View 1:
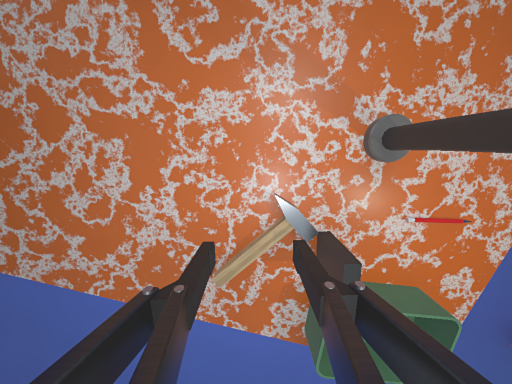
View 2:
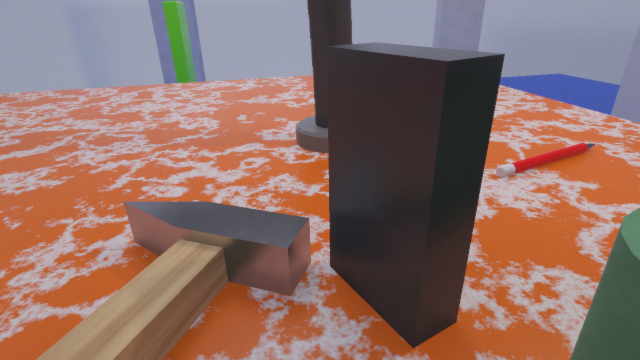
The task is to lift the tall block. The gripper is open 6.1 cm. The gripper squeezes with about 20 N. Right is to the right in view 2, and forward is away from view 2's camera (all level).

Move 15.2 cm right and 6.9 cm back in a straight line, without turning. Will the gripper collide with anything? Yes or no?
No
